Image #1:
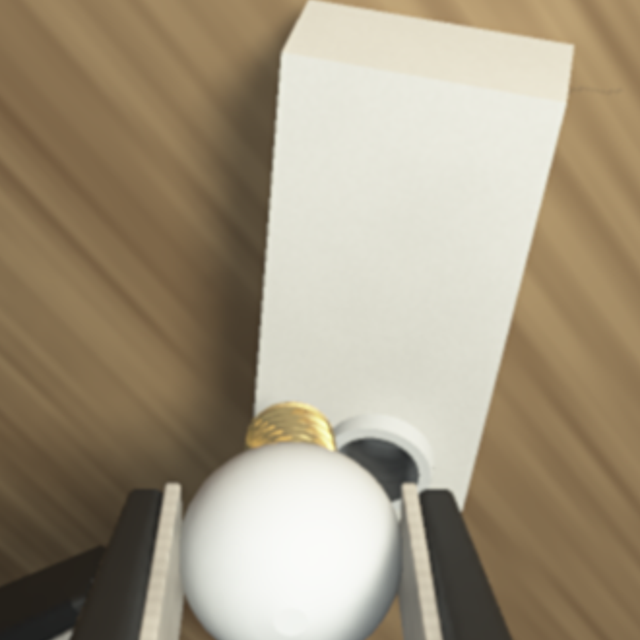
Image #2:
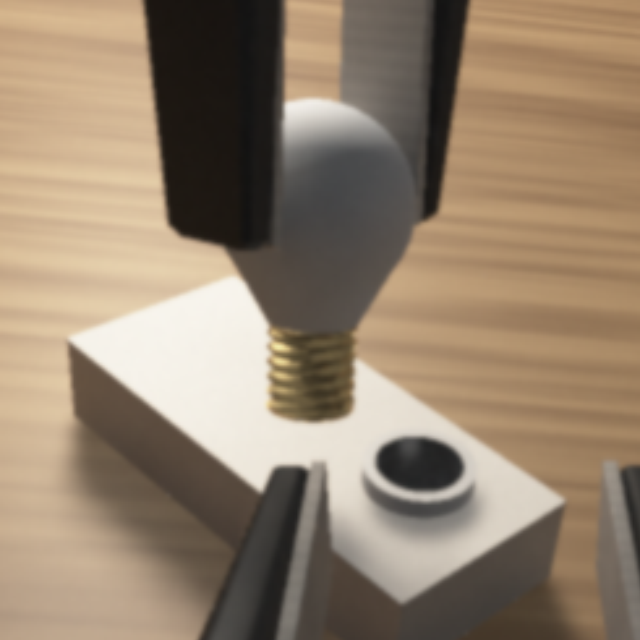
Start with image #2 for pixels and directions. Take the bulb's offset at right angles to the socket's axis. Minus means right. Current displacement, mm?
15 mm
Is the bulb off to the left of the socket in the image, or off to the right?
It's off to the left.
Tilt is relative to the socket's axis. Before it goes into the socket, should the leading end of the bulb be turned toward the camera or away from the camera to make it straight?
away
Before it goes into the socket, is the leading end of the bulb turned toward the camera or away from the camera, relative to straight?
toward
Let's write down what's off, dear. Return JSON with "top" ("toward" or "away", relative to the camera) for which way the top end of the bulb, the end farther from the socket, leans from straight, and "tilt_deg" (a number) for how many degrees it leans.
{"top": "away", "tilt_deg": 18}
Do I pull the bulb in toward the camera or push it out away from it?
Push it out away from the camera, 1 mm.
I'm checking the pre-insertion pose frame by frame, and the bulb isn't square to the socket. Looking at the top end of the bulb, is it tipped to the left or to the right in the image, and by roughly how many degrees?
To the left, about 2°
